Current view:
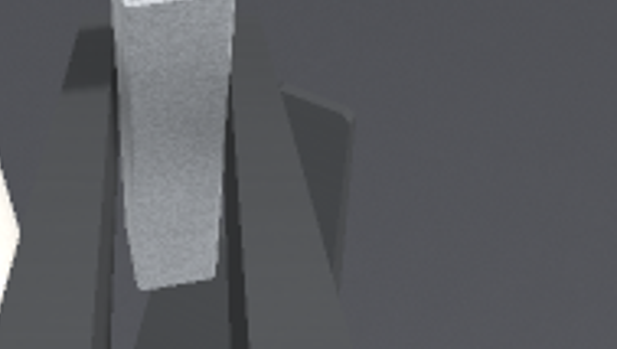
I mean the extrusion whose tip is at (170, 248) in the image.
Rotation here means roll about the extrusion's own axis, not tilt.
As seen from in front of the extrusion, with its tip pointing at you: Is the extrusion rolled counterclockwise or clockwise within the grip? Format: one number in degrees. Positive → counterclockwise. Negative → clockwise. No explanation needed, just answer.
-10.5
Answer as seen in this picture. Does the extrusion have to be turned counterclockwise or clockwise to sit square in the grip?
clockwise
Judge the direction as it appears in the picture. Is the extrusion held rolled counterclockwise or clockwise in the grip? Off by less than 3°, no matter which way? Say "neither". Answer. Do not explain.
counterclockwise
